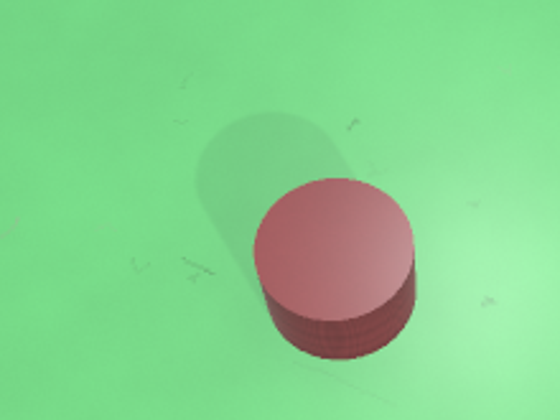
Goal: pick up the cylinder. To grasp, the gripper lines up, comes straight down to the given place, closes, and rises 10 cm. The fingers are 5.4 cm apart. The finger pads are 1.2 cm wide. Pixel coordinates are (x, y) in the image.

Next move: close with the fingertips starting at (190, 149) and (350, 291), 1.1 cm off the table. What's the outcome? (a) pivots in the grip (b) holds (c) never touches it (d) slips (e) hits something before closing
e
